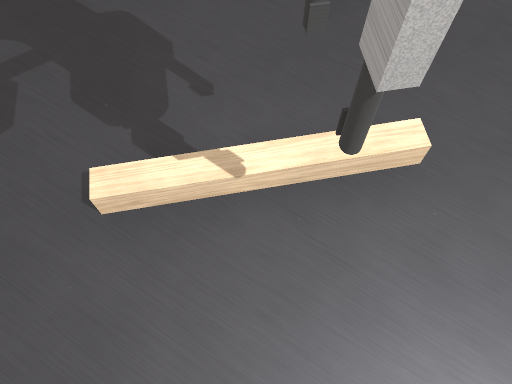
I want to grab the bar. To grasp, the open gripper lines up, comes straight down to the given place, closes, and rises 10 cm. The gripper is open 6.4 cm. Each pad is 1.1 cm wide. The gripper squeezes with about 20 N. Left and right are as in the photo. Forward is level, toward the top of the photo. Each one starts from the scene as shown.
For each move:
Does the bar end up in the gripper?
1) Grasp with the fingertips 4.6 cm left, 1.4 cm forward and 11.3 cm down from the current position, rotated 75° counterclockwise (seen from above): No
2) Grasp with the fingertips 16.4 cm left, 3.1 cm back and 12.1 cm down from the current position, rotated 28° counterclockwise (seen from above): No
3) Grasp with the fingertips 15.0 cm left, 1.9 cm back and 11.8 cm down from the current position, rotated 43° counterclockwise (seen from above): No
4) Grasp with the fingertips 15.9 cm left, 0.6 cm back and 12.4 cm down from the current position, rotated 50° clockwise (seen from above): No
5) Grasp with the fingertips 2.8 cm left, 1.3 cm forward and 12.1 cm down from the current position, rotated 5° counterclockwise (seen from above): Yes
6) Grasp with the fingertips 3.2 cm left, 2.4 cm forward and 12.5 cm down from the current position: Yes
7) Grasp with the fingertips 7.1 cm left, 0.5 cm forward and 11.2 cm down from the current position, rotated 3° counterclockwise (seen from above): Yes
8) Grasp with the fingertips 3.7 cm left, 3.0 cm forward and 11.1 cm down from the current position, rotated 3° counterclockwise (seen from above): Yes
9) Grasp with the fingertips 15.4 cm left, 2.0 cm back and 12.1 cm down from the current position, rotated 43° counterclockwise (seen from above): No
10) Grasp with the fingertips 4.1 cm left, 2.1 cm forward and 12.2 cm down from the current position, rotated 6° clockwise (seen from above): Yes
